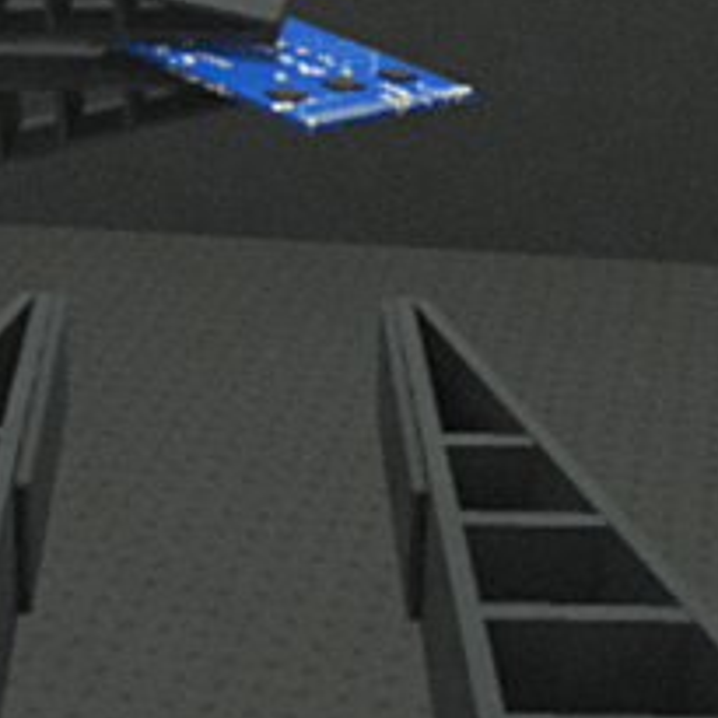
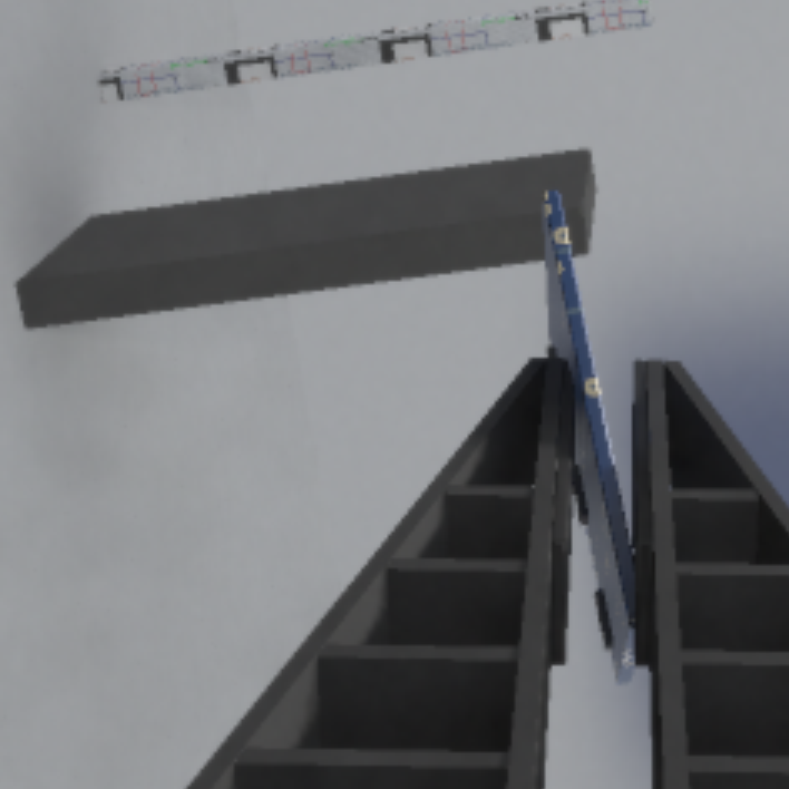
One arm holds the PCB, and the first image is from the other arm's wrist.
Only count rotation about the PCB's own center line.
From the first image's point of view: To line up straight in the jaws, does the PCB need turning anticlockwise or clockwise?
anticlockwise
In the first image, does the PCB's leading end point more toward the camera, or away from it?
toward
